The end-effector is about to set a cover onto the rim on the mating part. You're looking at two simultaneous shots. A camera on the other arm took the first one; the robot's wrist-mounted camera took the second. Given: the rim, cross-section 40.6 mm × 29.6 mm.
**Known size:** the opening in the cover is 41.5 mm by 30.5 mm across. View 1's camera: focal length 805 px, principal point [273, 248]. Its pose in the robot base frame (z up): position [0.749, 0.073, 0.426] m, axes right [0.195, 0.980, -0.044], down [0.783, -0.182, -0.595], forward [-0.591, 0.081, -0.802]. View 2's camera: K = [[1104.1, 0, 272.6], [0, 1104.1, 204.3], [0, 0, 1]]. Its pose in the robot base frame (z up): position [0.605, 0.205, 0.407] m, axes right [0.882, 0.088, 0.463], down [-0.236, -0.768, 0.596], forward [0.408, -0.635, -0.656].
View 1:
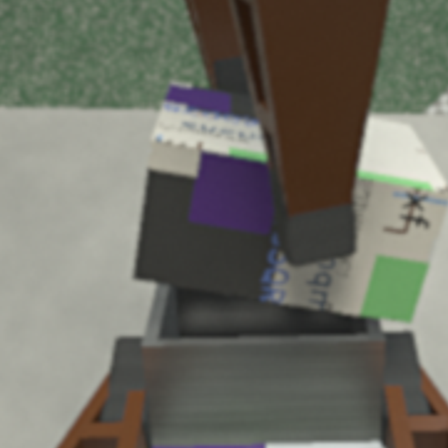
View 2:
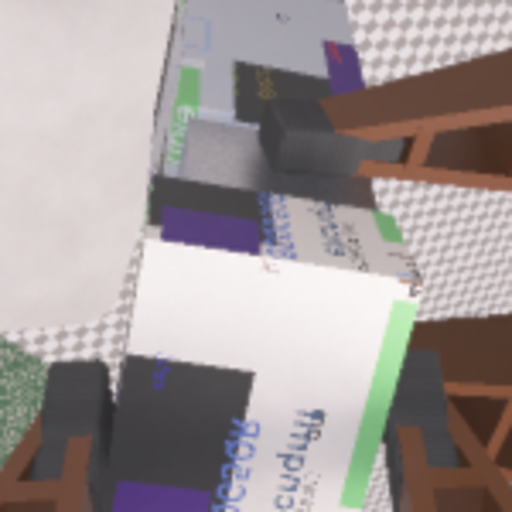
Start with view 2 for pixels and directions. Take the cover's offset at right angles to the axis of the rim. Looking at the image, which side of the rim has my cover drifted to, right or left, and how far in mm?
Left, 2 mm
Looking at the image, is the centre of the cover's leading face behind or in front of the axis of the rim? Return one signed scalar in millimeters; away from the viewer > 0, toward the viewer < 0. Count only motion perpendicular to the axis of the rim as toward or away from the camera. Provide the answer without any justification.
-2
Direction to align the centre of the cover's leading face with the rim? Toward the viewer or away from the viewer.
away
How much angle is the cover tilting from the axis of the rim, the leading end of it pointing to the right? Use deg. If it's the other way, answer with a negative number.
-2
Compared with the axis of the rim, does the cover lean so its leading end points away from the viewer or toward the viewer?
away
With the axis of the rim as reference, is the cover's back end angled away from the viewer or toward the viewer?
toward
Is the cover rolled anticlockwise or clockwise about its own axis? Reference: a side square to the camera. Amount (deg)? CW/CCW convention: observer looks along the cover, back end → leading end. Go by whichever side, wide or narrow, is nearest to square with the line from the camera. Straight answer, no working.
15° clockwise
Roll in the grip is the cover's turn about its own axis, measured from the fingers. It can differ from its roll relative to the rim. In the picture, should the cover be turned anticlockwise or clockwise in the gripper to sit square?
anticlockwise
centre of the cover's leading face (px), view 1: [271, 255]
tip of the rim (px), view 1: [263, 298]
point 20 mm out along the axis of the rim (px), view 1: [260, 197]
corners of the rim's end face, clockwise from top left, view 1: [161, 262], [365, 258], [385, 340], [141, 345]
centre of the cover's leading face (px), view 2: [243, 334]
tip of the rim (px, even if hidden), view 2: [254, 312]
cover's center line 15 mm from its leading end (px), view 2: [248, 386]
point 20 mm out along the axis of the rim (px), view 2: [257, 401]
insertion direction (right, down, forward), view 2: [-0.04, -0.55, 0.83]
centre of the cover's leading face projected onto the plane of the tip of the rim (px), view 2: [243, 302]
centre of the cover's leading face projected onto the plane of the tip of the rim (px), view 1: [272, 292]
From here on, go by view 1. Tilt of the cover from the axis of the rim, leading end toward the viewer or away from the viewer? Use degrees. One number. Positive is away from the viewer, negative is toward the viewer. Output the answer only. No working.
-1
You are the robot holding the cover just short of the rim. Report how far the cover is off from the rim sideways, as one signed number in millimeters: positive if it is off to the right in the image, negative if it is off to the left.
+2 mm
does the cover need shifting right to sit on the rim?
no
